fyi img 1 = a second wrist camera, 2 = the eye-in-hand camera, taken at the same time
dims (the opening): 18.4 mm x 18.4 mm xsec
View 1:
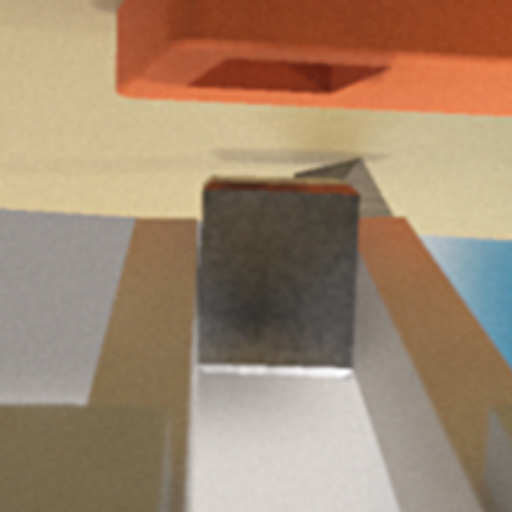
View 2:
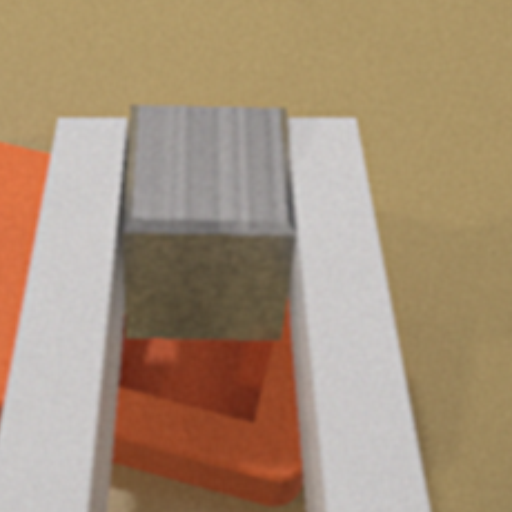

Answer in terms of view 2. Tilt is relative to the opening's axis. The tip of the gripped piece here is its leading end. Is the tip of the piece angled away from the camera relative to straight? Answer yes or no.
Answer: no
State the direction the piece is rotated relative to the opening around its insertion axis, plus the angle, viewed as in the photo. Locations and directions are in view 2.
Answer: counterclockwise, 15°
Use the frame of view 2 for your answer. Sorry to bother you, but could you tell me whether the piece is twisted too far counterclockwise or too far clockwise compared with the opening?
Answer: Counterclockwise
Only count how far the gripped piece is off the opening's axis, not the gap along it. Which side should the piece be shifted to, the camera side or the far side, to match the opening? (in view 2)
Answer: The camera side, 1.3 mm.
